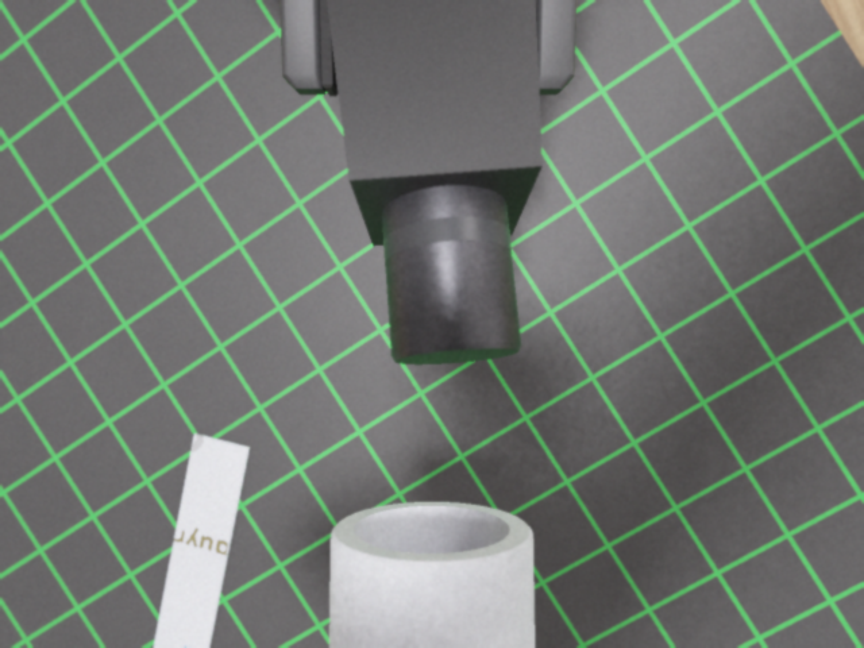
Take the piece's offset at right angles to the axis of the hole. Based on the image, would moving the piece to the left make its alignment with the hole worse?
No
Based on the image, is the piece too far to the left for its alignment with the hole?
No
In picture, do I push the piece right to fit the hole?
No
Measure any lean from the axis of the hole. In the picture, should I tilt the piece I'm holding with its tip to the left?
Yes
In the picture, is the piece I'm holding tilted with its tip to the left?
No
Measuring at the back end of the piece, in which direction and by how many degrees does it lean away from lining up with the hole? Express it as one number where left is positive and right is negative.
+5°
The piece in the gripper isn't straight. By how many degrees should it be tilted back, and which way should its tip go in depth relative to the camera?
5°, tip away from the camera
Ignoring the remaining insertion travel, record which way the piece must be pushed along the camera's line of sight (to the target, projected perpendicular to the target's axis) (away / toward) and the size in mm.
Toward, 1 mm
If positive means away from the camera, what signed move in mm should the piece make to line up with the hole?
-1 mm
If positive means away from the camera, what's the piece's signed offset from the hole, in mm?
+1 mm
